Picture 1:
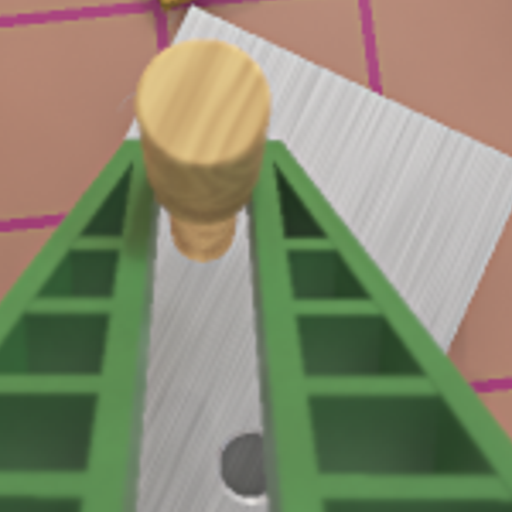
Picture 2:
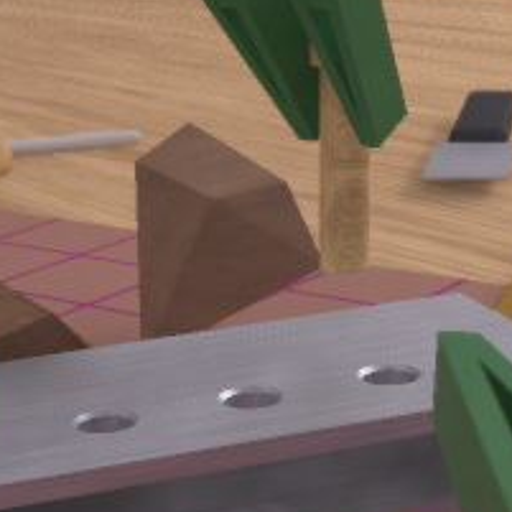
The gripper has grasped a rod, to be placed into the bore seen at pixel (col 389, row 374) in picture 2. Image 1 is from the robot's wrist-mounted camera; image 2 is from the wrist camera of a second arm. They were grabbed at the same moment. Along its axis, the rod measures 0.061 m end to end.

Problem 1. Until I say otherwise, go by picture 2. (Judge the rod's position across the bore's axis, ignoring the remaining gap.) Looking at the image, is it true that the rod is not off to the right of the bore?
Yes
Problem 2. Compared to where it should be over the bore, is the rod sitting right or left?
left
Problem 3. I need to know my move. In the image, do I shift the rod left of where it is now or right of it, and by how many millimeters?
Right of it, 7.4 mm
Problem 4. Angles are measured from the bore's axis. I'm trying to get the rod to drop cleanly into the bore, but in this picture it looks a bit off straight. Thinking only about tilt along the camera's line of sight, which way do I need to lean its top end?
Toward the camera
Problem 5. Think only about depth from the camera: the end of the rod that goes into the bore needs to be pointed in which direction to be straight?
Away from the camera
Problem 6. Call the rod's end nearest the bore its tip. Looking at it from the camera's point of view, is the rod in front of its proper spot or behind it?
behind
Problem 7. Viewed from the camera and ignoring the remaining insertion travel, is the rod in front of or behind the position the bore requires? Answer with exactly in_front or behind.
behind
